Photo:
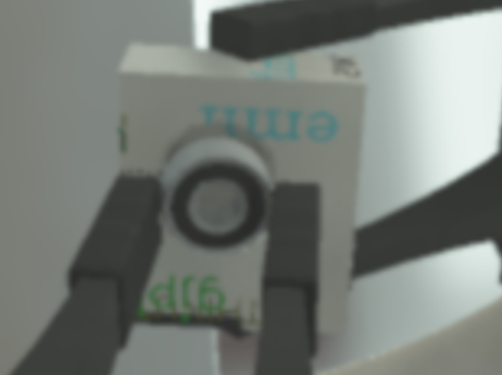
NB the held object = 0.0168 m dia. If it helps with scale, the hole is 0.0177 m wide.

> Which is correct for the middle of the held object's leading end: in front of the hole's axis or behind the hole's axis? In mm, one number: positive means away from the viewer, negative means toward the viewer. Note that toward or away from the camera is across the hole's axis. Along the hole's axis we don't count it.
-2.0

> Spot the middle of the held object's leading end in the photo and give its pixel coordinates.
(215, 188)

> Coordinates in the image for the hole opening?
(217, 175)

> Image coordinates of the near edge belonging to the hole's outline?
(222, 125)

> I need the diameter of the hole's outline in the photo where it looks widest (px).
108

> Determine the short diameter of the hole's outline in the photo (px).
99

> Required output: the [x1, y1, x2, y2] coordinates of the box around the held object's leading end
[161, 138, 269, 236]

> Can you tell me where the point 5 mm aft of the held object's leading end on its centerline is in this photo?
(217, 202)

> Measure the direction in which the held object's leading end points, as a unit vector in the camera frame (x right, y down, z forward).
[-0.14, -0.31, 0.94]

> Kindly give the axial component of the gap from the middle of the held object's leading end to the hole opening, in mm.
9.6

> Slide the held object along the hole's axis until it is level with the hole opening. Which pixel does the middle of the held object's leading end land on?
(218, 164)
